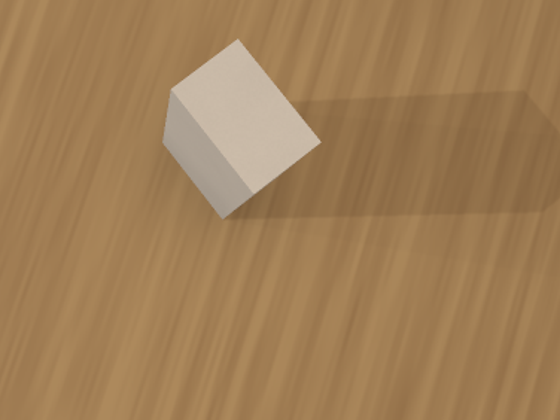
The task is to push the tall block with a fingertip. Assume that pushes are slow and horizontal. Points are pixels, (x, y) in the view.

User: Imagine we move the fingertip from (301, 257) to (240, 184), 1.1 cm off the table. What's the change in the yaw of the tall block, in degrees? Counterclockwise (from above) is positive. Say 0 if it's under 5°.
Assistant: 0
